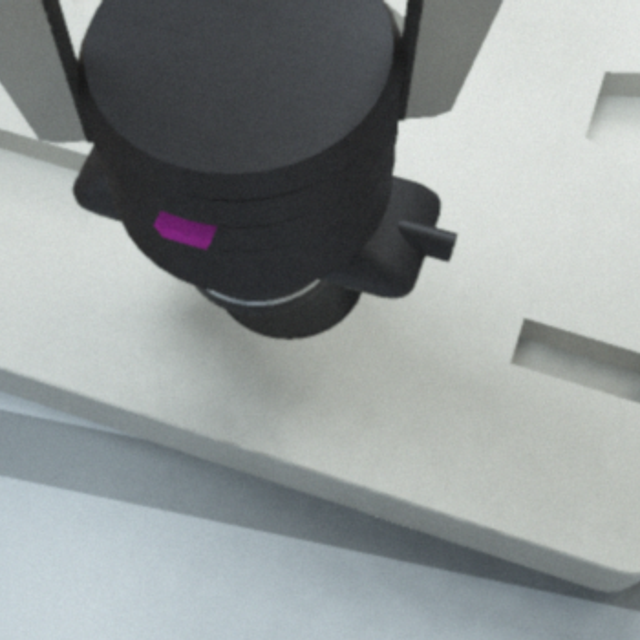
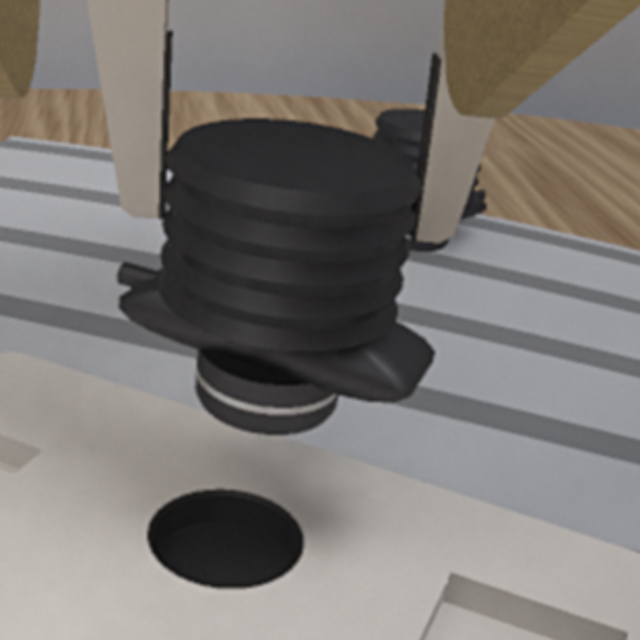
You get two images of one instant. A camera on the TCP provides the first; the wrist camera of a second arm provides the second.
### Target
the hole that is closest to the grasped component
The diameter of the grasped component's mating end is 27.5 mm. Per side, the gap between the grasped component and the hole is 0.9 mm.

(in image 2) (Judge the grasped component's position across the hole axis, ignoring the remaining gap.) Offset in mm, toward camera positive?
-10.9 mm
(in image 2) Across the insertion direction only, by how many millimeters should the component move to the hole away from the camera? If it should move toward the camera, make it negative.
-10.9 mm
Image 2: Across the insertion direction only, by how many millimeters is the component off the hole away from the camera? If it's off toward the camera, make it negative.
+10.9 mm
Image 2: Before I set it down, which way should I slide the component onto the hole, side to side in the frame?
Left
